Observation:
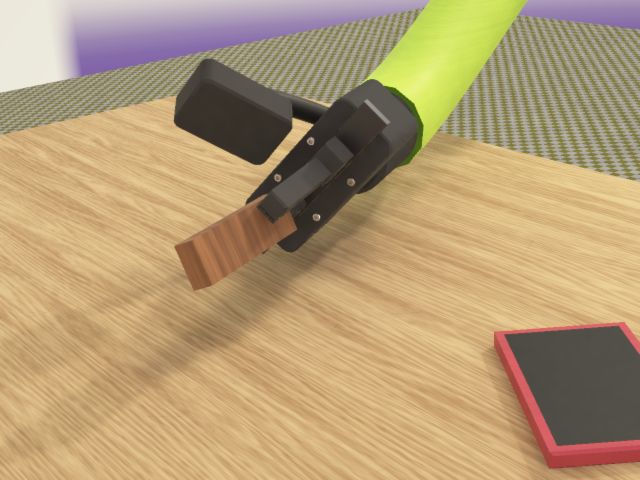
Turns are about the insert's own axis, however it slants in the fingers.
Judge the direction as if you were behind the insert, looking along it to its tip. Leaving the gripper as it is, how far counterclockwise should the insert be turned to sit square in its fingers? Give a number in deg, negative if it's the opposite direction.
-23
